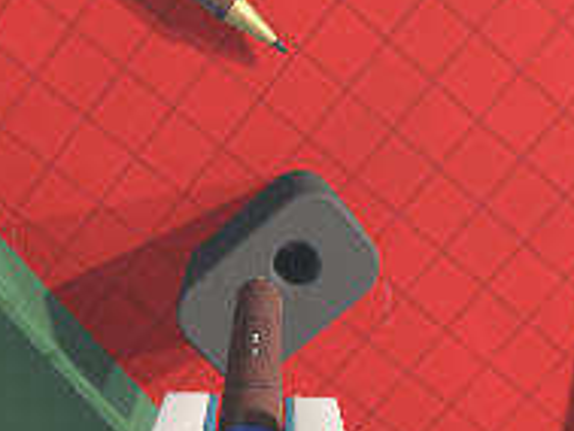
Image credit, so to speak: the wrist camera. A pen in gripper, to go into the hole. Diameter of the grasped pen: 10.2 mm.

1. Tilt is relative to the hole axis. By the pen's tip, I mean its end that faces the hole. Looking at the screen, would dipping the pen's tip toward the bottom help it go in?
Yes
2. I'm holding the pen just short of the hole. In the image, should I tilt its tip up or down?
Down
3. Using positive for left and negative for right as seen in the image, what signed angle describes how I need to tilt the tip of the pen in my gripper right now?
2°
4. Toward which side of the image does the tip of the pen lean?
Right
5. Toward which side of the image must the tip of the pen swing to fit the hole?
Left
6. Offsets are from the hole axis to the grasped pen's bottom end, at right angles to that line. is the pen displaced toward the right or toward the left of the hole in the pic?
toward the left
